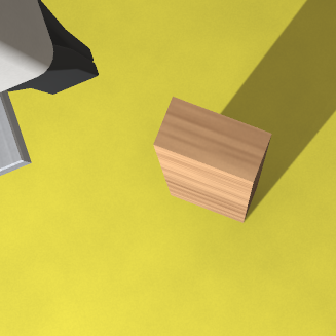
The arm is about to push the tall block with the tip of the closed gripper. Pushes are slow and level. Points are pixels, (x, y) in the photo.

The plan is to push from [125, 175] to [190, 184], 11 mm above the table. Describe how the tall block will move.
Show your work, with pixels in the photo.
In the photo, it goes mostly right.
The center of mass is at [213, 169]. Projected to the push's height, it's at [213, 187].
The push's line passes through the center of mass.
Pushing right, through the center of mass, slides it with almost no turn.
Answer: It slides along with almost no turn.
